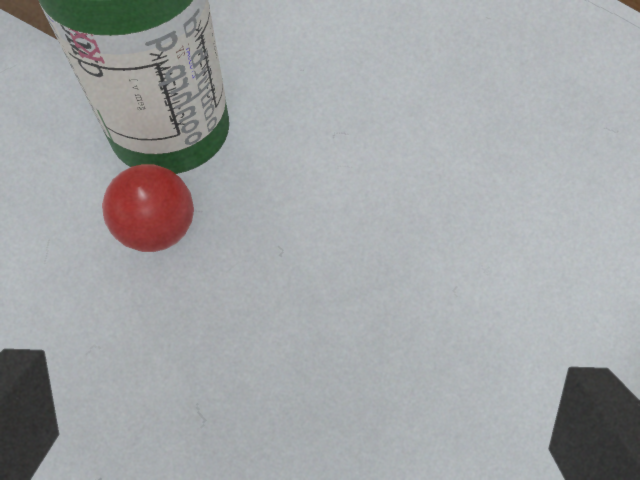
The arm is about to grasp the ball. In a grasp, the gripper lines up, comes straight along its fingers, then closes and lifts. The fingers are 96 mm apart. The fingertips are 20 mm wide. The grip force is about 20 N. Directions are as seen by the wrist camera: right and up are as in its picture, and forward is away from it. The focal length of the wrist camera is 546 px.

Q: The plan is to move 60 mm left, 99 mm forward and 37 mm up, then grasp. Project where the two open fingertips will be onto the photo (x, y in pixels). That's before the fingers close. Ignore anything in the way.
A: (20, 218) and (280, 227)

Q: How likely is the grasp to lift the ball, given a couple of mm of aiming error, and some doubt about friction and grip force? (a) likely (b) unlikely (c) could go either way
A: a
